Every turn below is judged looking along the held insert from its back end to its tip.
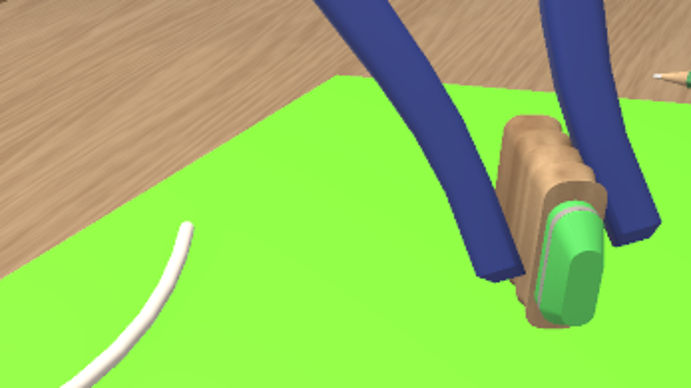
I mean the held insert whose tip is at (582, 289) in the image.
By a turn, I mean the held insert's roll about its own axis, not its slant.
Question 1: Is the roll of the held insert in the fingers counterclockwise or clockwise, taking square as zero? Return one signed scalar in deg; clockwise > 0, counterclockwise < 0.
-21.5

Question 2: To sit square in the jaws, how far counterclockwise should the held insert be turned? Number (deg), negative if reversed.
-21.5
